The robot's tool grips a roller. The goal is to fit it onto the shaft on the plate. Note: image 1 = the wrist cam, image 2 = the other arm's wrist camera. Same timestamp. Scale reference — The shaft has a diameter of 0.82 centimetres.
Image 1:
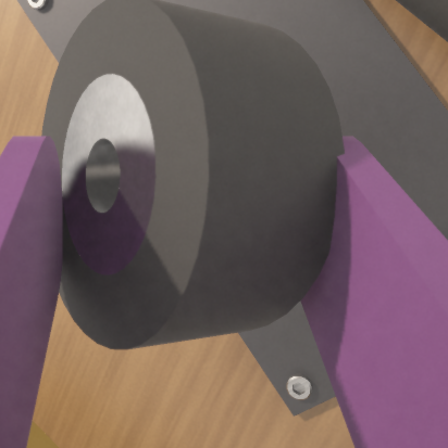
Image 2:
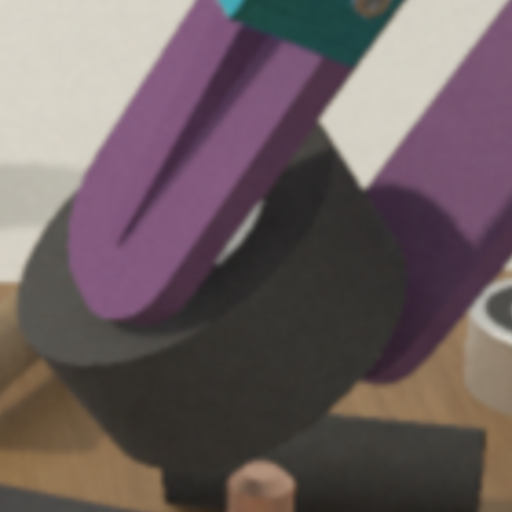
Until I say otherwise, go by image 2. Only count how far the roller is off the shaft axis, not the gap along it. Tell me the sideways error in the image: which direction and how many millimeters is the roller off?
Left, 1.1 mm
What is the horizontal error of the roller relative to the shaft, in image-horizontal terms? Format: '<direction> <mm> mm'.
left 1.1 mm
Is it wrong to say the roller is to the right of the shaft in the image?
Yes
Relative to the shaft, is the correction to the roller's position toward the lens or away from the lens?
Toward the lens
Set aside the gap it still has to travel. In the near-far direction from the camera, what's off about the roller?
It's too far from the camera.
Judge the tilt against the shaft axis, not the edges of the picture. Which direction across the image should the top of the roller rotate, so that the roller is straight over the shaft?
Right
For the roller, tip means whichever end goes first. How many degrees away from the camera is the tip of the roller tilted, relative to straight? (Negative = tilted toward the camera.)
17°
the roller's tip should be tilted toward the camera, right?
yes
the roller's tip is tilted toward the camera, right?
no
